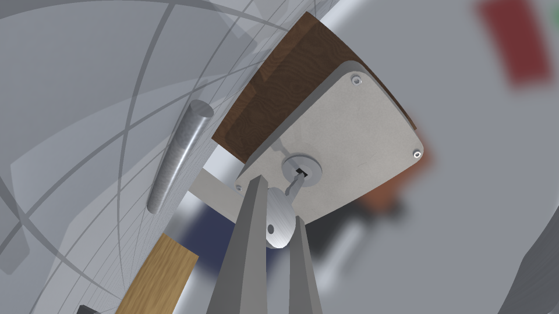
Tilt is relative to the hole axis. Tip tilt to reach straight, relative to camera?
7.0° toward the camera.

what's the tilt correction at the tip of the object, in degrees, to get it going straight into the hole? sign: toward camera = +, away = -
+7.0°

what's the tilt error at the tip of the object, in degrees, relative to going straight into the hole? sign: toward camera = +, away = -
-7.0°

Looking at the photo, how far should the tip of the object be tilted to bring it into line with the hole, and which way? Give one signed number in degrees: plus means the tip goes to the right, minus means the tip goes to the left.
-10.0°
